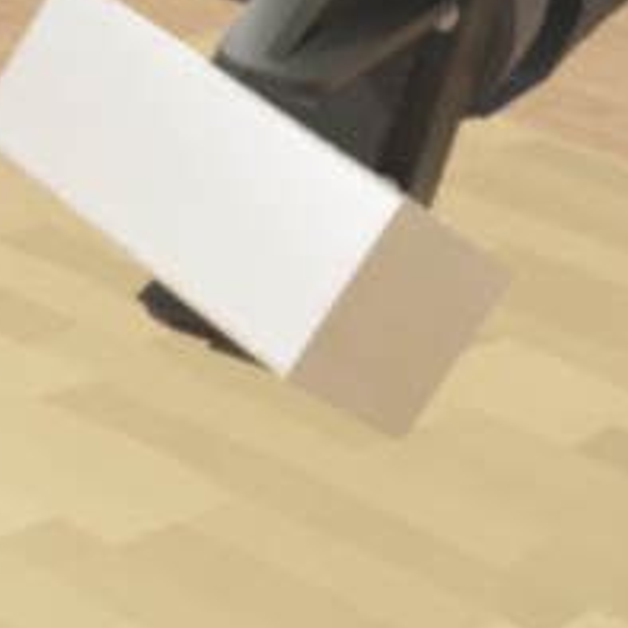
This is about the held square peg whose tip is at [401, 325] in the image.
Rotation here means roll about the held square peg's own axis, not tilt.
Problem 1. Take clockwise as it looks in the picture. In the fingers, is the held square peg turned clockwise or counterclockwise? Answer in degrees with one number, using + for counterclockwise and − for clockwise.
-22
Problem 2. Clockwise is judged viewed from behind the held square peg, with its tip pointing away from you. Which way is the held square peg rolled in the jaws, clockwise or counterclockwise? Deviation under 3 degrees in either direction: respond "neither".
counterclockwise
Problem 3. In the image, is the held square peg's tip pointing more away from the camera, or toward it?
toward
